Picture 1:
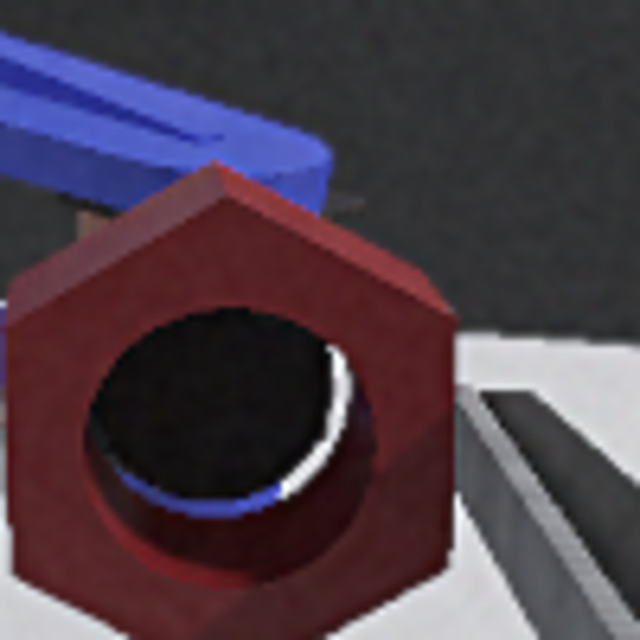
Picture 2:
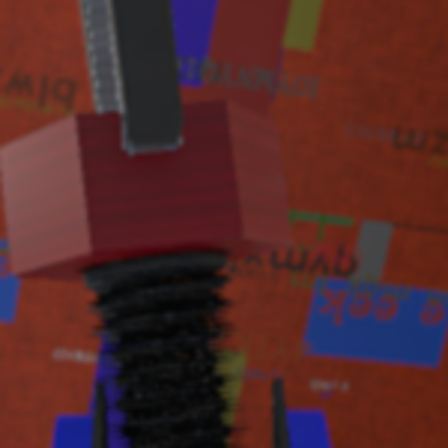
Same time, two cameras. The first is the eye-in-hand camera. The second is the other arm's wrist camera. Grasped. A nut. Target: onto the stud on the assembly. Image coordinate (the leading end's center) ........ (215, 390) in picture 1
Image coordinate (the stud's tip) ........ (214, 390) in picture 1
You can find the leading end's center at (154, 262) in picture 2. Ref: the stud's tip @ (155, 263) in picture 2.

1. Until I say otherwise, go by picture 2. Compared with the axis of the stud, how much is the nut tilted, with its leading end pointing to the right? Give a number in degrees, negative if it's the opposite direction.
0
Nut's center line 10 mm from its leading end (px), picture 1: (225, 433)
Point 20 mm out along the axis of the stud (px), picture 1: (235, 483)
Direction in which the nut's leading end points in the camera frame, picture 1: [0.04, -0.24, 0.97]
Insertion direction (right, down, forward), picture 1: [0.04, -0.24, 0.97]
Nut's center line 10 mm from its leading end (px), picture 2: (143, 168)
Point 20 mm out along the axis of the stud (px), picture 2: (132, 77)
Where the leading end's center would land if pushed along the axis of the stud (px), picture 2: (154, 263)
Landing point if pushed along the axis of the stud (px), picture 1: (215, 389)
